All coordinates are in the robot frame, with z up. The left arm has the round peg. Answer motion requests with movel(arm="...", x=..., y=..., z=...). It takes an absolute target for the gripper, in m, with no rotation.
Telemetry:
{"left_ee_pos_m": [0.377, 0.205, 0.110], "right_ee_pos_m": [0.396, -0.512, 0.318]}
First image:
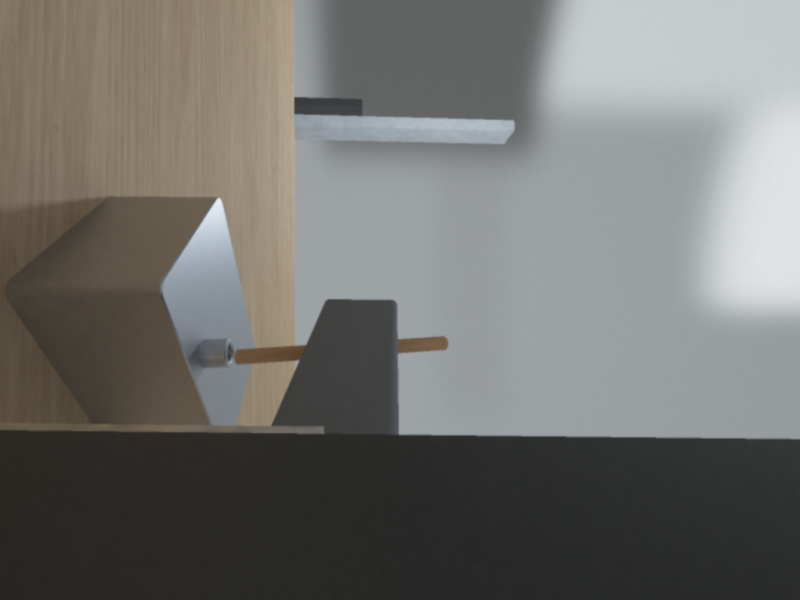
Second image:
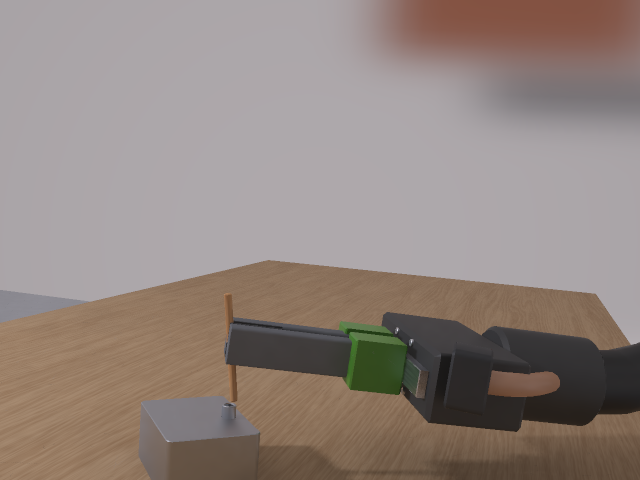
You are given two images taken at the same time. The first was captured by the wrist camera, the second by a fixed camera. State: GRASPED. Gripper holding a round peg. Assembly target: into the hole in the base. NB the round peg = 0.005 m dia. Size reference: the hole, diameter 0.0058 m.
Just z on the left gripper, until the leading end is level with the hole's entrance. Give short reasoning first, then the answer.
Now at [0.377, 0.205, 0.110]
Move by [0.000, 0.000, -0.002]
x: 0.377 + 0.000 = 0.377
y: 0.205 + 0.000 = 0.205
z: 0.110 - 0.002 = 0.108
Final answer: movel(arm="left", x=0.377, y=0.205, z=0.108)
